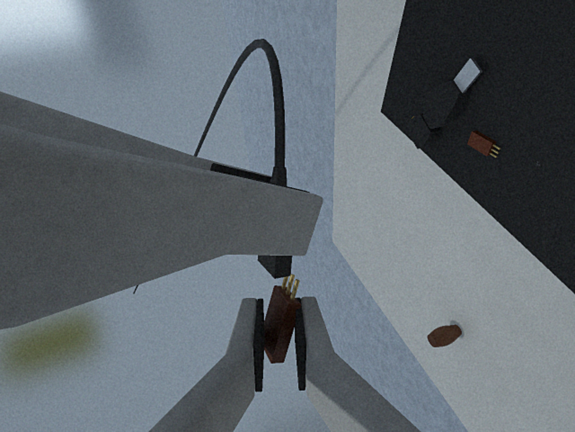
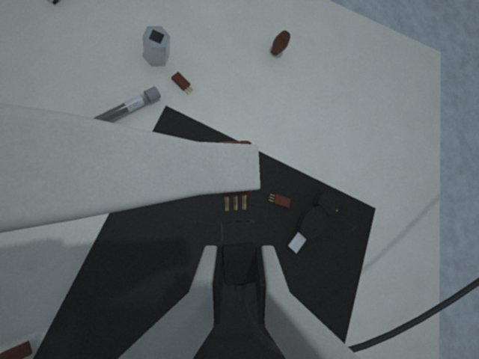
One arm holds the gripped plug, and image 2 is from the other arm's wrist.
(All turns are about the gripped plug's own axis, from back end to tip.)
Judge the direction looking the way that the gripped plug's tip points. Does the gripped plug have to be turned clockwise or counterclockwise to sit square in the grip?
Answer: Counterclockwise
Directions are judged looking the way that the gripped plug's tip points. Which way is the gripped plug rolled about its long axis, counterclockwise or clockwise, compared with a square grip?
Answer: Clockwise
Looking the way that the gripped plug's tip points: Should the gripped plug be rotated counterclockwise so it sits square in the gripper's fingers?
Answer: Yes
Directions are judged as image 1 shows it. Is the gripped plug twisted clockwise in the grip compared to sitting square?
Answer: No
